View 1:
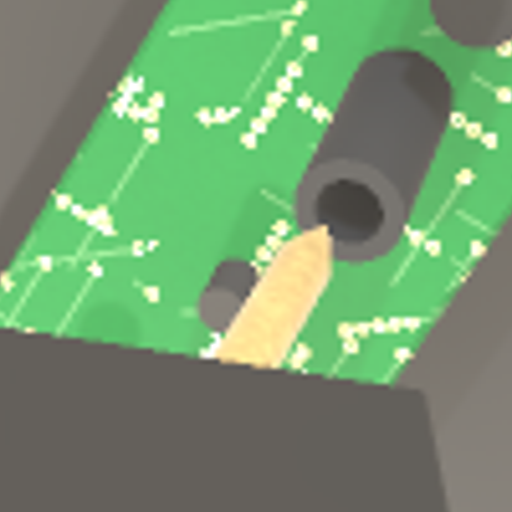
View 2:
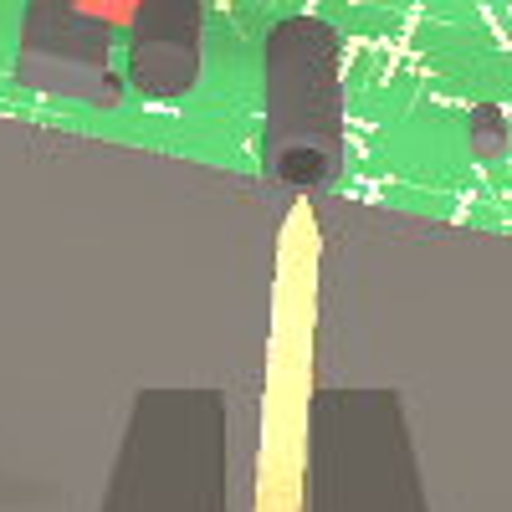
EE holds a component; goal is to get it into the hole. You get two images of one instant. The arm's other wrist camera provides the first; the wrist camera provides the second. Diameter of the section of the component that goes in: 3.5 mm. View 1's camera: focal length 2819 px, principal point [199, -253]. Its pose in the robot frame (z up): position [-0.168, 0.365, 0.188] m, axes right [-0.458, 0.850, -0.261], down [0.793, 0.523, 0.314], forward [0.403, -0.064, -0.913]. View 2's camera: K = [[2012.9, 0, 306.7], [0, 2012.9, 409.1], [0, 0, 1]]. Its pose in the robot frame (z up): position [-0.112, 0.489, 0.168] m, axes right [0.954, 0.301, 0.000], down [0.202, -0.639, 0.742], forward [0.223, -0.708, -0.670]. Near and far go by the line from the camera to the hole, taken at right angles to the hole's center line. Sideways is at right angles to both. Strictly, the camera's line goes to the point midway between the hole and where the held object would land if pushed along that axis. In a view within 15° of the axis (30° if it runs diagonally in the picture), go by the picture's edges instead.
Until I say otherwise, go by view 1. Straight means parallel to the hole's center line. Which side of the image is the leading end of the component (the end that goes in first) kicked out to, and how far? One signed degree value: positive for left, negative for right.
-3°
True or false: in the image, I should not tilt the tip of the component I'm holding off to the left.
False
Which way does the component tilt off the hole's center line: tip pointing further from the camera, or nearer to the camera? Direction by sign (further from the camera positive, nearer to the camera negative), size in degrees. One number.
3
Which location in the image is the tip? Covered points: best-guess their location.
[324, 229]
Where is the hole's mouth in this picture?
[349, 211]
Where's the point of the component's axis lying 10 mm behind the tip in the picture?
[282, 299]
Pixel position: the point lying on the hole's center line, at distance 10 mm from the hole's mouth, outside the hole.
[313, 289]
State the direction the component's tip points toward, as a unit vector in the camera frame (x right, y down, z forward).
[0.29, -0.25, 0.92]
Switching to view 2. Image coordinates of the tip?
[302, 196]
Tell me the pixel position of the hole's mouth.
[302, 166]
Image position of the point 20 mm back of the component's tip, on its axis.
[289, 367]
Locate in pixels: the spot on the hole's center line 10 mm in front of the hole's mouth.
[302, 244]
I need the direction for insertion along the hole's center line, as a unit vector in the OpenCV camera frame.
[0.00, -0.74, 0.67]
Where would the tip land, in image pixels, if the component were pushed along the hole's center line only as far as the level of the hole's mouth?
[302, 174]
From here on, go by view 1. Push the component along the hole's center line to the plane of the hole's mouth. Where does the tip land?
[334, 207]
